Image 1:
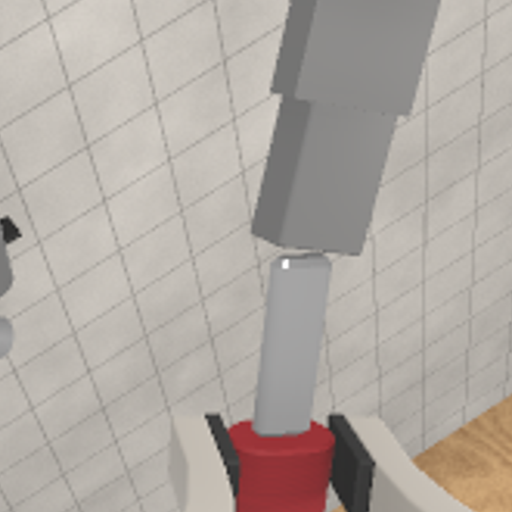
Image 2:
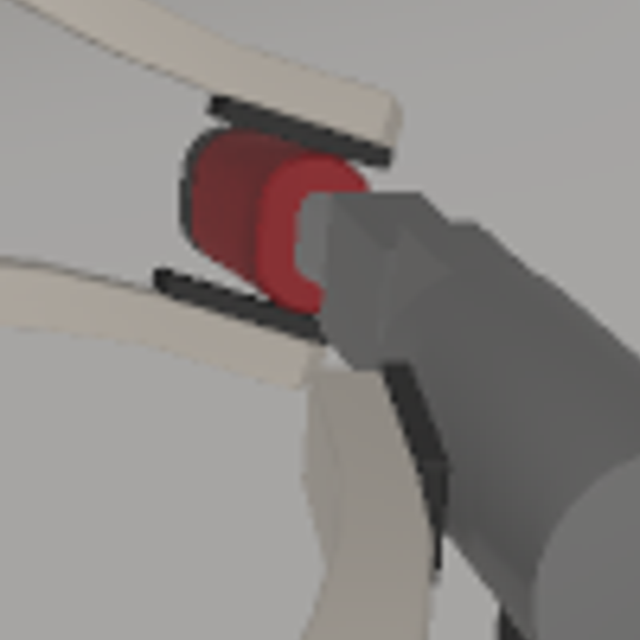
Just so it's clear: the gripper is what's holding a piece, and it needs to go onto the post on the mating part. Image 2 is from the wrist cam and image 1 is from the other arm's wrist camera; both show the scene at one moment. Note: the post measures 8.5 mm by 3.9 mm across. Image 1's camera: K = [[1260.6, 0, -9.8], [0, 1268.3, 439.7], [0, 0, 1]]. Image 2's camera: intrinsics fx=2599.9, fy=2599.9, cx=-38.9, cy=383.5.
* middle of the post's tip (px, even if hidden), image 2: (367, 259)
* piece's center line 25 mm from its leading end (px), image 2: (452, 351)
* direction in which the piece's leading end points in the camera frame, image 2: [-0.11, -0.32, 0.94]
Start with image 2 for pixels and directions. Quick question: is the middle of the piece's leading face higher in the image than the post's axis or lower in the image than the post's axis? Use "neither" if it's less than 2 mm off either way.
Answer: neither
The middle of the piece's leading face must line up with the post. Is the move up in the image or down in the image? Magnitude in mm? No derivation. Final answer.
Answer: 0.1 mm up
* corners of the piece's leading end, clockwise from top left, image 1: (247, 233), (329, 243), (362, 257), (277, 247)
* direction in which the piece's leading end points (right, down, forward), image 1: [-0.16, 0.93, 0.33]
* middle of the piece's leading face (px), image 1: (304, 245)
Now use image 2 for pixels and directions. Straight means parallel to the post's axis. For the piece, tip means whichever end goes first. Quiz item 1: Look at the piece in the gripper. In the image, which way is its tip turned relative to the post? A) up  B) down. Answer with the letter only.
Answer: A
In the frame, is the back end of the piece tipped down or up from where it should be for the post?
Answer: down
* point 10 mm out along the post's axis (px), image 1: (311, 181)
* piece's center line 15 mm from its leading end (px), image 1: (333, 130)
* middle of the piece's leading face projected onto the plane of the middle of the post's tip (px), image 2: (366, 261)
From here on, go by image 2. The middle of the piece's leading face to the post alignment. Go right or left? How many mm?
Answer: 0.0 mm
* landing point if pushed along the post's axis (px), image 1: (303, 256)
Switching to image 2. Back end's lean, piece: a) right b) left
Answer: a
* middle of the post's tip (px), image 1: (302, 256)
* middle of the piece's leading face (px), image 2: (370, 263)
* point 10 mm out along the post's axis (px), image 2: (390, 271)
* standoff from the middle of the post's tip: 1.5 mm
